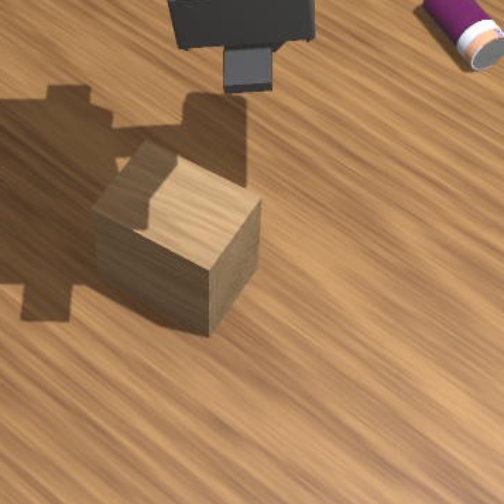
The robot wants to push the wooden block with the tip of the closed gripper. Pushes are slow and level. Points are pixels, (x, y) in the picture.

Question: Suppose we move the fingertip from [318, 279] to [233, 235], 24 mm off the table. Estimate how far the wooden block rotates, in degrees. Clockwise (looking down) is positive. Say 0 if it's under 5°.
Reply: -30
